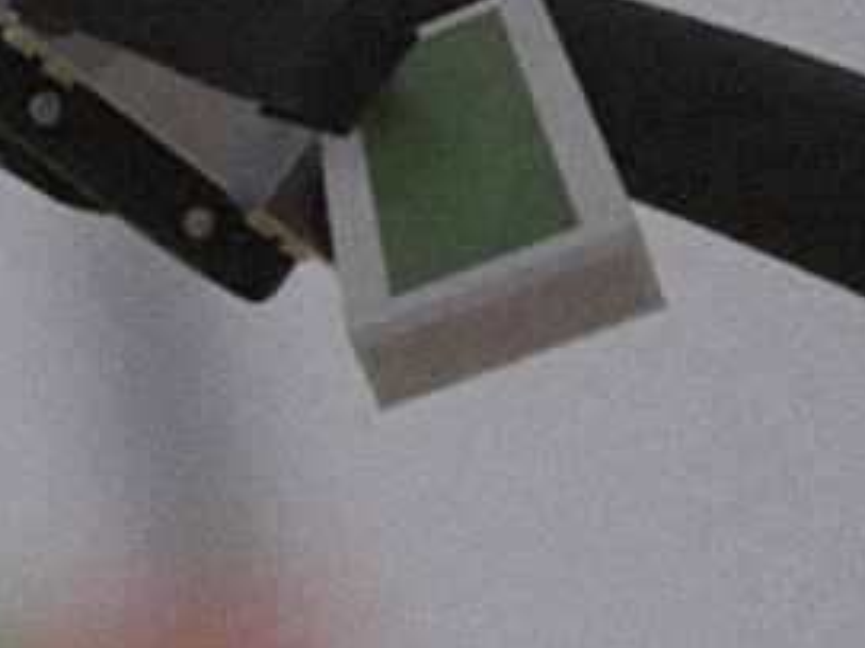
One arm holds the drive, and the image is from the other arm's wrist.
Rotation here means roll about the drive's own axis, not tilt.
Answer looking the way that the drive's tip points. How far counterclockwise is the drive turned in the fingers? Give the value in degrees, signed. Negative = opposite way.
27
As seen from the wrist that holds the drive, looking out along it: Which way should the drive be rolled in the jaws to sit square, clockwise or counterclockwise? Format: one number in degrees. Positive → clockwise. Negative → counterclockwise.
27
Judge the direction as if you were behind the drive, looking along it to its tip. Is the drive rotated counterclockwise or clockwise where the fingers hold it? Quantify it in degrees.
27° counterclockwise
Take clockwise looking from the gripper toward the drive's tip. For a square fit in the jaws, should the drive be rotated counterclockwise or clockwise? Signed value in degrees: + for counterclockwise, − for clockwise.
-27
